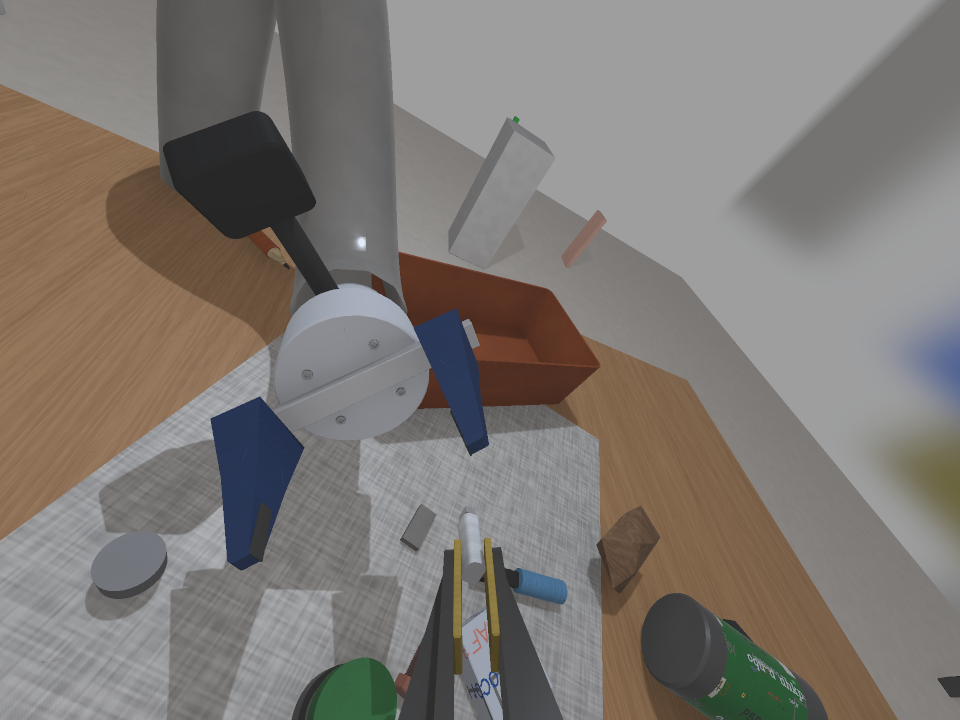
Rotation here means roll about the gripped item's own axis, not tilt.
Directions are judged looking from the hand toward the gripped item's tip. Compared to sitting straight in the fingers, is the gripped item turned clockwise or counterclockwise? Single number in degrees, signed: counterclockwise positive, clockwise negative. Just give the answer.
-29

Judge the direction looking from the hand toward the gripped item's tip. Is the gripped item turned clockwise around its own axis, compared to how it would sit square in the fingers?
Yes
